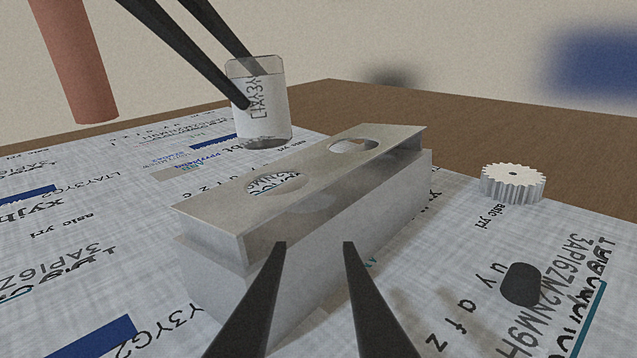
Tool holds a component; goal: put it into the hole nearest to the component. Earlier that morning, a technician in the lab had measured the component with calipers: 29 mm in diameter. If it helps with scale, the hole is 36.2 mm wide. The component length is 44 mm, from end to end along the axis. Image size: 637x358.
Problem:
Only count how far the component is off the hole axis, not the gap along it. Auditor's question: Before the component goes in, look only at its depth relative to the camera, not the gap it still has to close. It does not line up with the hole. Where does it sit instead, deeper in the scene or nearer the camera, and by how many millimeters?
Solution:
Nearer the camera, 3.9 mm
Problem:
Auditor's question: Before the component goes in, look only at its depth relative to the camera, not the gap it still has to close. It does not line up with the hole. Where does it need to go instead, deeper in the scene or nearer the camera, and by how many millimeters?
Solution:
Deeper in the scene, 3.9 mm
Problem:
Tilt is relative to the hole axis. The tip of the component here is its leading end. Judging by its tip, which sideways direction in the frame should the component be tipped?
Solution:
Right
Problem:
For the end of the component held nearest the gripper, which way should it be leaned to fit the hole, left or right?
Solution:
left
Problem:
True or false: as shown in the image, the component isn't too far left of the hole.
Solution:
False
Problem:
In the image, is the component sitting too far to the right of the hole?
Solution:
No
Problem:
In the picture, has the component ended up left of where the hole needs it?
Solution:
Yes
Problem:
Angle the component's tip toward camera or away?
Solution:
away
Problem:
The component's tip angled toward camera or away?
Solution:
toward
